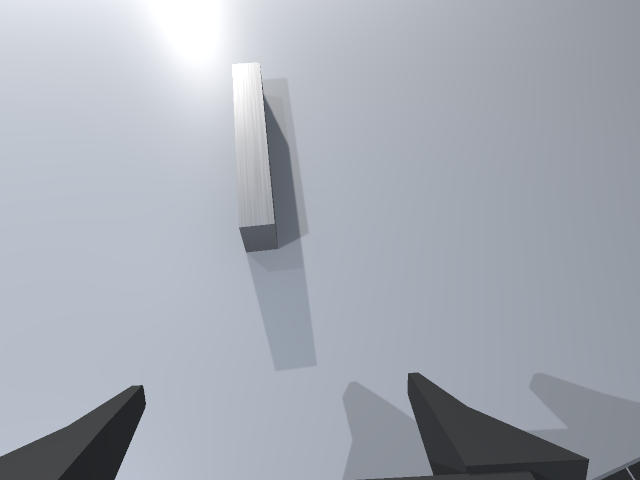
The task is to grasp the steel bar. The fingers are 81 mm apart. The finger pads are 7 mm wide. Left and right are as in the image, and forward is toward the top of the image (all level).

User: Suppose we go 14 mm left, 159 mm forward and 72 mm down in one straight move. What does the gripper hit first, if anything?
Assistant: Nothing
